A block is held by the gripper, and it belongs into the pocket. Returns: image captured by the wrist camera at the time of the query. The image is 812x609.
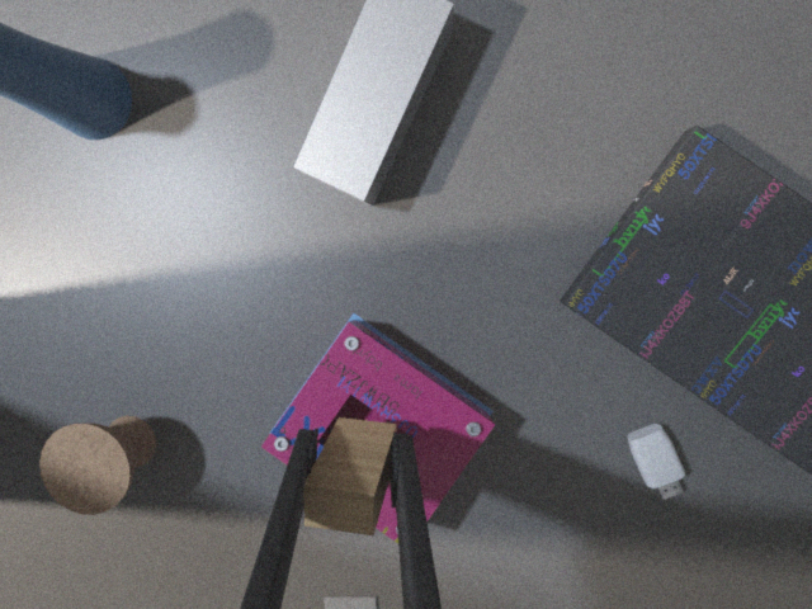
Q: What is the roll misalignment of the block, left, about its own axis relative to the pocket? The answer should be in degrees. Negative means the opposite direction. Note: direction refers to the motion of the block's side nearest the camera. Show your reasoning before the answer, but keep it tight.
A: Across its tip, its midline runs from (339, 434) to (395, 441)
Matched to the pocket, that would run from (343, 422) to (391, 454)
So it's rolled about 31° left
So: +31
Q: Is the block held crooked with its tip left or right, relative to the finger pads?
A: Right
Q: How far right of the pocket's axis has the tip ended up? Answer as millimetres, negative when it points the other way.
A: +0.7
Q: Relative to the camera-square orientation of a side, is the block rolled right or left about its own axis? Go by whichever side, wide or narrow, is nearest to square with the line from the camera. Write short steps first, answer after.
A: Across its tip, its midline runs from (339, 434) to (395, 441)
Square to the camera, that would run from (340, 427) to (394, 449)
So it's rolled about 18° left
So: Left
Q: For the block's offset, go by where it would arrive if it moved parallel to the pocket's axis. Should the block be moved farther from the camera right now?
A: Yes
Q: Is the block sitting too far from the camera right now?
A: No
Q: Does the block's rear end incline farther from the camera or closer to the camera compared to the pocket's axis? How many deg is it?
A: Farther, 19 degrees
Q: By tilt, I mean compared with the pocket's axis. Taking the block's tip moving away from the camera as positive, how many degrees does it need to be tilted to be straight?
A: 19°
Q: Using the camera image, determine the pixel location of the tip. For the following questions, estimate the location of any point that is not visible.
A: (367, 438)
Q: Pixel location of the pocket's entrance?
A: (364, 439)
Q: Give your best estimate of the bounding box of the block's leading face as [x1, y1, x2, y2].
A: [339, 417, 396, 459]
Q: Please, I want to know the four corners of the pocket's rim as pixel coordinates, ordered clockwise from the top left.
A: (350, 393), (412, 437), (379, 485), (317, 441)
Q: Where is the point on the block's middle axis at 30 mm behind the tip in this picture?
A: (344, 496)
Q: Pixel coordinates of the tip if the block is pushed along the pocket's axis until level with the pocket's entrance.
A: (368, 434)
